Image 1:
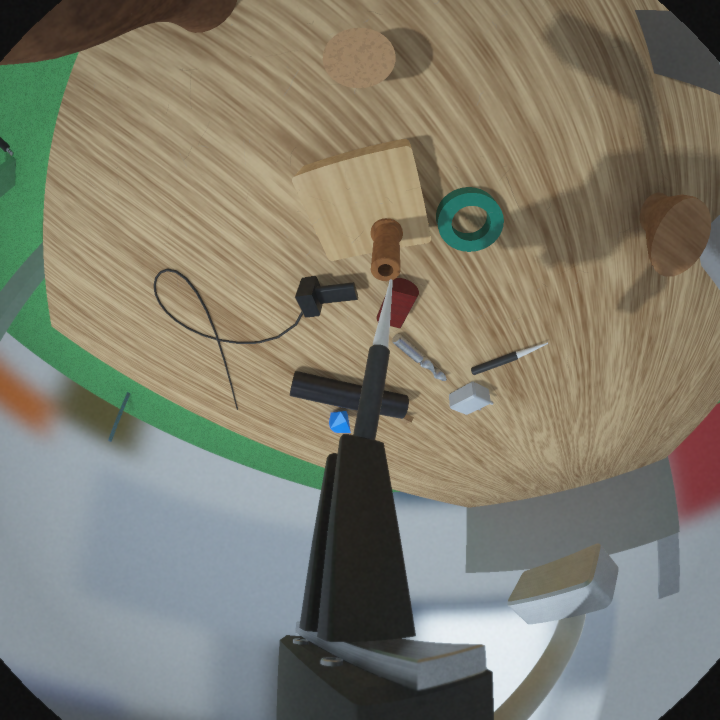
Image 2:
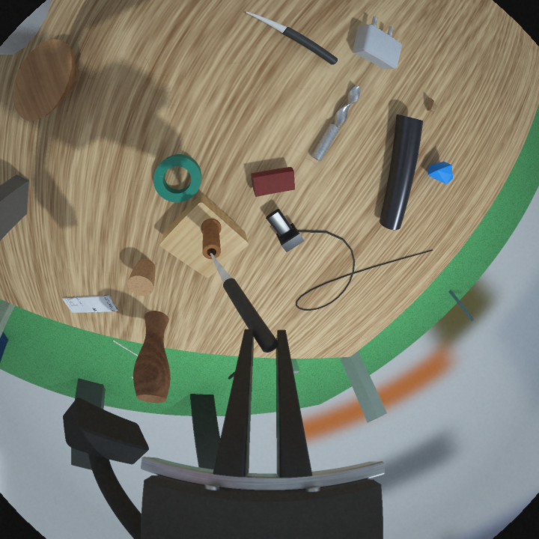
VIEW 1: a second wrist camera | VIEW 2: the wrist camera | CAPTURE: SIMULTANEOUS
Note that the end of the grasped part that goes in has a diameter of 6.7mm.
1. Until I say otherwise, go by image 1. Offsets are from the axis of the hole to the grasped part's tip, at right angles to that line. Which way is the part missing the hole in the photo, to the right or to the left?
It's missing it to the right.

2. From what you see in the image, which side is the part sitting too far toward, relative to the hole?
The right

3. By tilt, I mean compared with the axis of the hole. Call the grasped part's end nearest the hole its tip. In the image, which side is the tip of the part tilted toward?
Right

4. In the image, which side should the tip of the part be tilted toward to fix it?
Left

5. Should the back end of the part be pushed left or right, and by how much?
Right, 7°

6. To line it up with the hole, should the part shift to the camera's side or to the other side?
the camera's side

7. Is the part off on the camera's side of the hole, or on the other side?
the other side

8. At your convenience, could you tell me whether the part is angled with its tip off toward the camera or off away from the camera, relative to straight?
Toward
